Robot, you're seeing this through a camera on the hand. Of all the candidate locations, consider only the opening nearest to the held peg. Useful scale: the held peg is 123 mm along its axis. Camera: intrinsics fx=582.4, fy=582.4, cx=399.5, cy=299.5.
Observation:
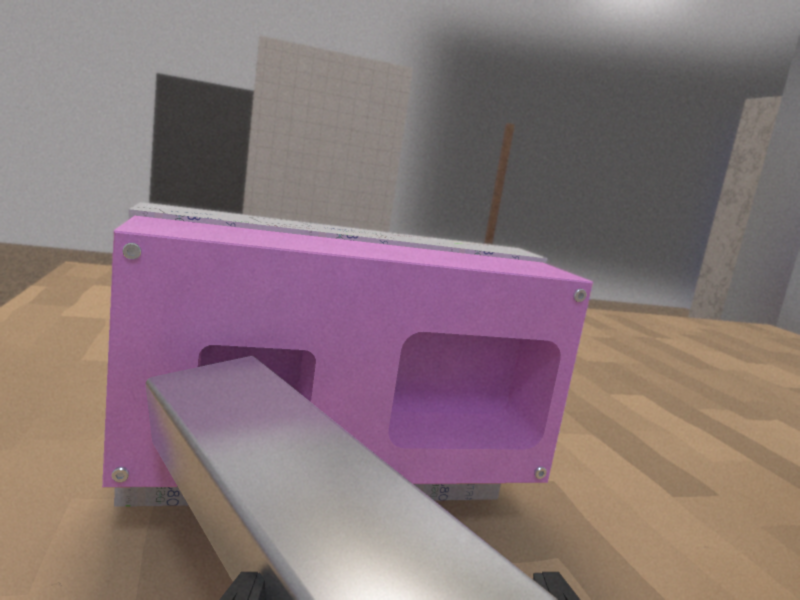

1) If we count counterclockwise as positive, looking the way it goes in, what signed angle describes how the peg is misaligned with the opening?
9°
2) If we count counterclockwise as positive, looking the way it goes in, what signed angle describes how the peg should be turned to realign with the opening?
-9°
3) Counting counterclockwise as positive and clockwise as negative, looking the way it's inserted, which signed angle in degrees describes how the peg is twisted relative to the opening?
9°
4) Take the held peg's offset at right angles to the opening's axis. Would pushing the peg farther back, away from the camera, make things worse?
No
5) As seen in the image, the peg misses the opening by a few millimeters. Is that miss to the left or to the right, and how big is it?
To the left, 15.4 mm
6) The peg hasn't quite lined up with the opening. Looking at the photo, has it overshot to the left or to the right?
It has overshot to the left.
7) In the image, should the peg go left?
No
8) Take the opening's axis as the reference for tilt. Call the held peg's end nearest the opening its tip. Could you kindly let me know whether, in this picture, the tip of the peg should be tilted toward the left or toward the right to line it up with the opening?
The tip should be tilted toward the right.
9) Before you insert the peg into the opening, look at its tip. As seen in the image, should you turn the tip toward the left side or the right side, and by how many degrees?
The right side, 20 degrees
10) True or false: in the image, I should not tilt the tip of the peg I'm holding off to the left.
True
